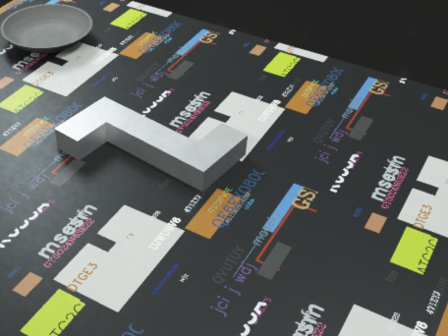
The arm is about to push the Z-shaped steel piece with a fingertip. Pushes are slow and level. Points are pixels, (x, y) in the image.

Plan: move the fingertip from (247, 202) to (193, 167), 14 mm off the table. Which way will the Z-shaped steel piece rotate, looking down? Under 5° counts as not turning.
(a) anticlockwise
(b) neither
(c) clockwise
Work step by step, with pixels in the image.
In the image, it goes mostly left.
The center of mass is at (150, 141).
The push's line passes through the center of mass.
Pushing left, through the center of mass, slides it with almost no turn.
Answer: b
